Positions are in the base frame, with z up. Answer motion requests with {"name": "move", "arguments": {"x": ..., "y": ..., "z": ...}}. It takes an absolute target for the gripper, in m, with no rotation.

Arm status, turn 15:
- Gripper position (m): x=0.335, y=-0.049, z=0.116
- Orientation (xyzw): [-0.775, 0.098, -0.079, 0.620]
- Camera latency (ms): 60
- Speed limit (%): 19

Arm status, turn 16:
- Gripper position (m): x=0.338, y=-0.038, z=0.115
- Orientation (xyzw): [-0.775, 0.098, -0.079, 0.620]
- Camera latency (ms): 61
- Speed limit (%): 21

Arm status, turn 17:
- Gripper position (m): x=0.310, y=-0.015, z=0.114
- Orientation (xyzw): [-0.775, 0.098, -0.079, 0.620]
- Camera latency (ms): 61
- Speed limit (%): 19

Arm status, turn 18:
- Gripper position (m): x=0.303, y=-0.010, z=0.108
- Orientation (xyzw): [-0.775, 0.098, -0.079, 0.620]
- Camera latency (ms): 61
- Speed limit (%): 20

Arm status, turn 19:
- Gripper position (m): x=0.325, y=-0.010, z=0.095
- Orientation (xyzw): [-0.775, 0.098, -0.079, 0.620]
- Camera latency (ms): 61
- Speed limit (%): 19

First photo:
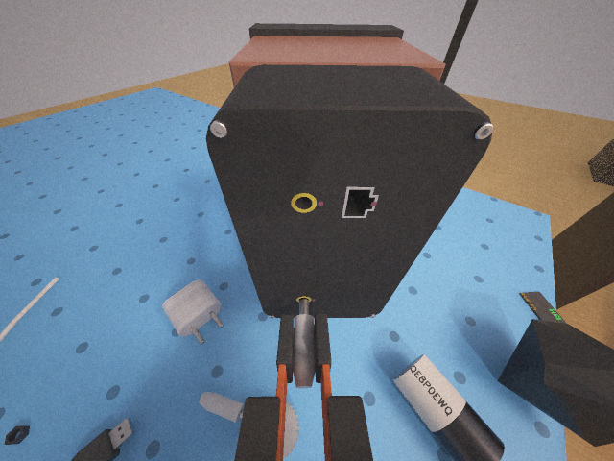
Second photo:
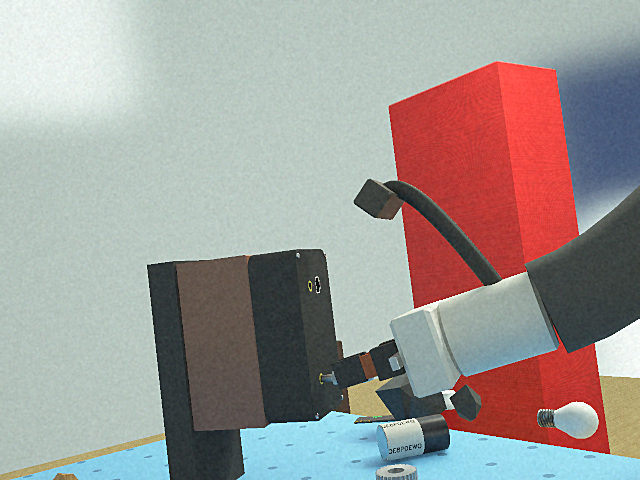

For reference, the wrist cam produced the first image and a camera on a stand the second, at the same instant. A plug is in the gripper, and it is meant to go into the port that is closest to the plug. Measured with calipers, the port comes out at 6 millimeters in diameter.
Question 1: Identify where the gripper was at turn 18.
x=0.303, y=-0.010, z=0.108

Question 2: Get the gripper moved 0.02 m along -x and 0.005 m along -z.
{"name": "move", "arguments": {"x": 0.305, "y": -0.010, "z": 0.090}}
